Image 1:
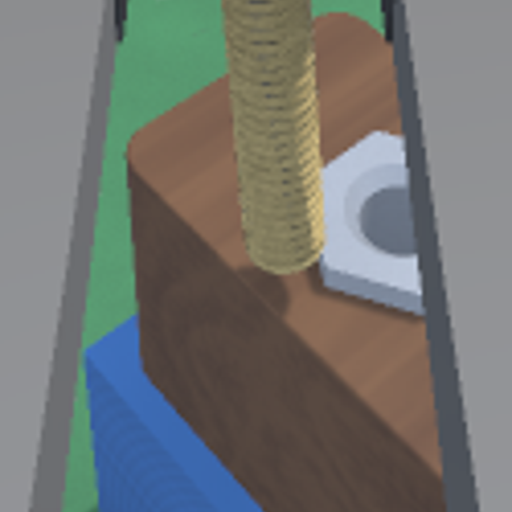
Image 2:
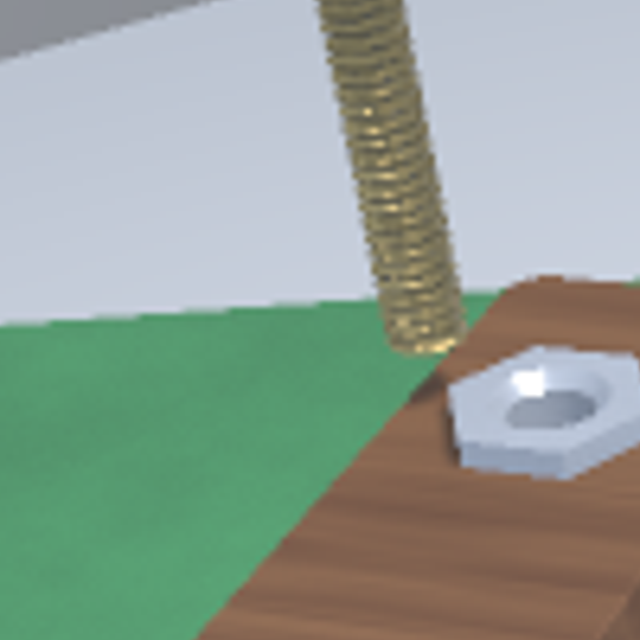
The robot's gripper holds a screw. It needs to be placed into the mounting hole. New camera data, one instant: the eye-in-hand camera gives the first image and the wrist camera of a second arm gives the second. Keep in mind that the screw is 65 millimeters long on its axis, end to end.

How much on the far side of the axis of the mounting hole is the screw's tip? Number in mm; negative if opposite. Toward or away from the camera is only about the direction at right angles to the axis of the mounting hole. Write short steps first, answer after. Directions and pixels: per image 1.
Image 1: lower end at (284, 241), mounting hole at (401, 209)
Image 2: lower end at (428, 339), mounting hole at (549, 398)
Let g be the gap along the axis, d the offset away from image 1's camera, and s the offset to the right in image 1
s ≈ -14.2 mm
In image 1 it looks -5.1 mm out along the axis: 0.64 g + 0.77 d + 0.04 s = -5.1
In image 2 it looks -12.9 mm across the axis (right is positive): 0.96 d + 0.29 s = -12.9
Solving: g = 3.9 mm, d = -9.1 mm
So: -9.1

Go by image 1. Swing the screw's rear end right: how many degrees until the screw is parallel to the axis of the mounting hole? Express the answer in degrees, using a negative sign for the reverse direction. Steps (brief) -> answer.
Lower end at (284, 241)
30 mm back along its center line: (271, 61)
If it were straight, that would be at (285, 61)
The difference has a component of 14.7 px left
At about 9.08 px/mm, that's 14.7 / 9.08 = 1.6 mm
Its rear end leans asin(1.6 / 30) = 3° that way, so its lower end points right
So: 3

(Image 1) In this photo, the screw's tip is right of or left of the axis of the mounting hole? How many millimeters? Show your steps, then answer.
Lower end at (284, 241), mounting hole at (401, 209)
Gap along the axis ≈ 4.1 mm
Pushed straight in, it lands at (284, 263)
Its miss has a component of 114.8 px left
Scale that way ≈ 8.09 px/mm
Offset = 114.8 / 8.09 = 14.2 mm
So: 14.2 mm left

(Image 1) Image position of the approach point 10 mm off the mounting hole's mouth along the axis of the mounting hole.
(405, 154)

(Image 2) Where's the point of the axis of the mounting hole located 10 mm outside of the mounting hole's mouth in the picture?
(537, 323)

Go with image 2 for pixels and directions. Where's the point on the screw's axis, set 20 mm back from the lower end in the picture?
(397, 183)

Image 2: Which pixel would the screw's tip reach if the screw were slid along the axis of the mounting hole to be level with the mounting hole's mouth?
(434, 368)

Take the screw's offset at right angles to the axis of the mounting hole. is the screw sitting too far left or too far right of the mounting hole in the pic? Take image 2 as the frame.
too far left
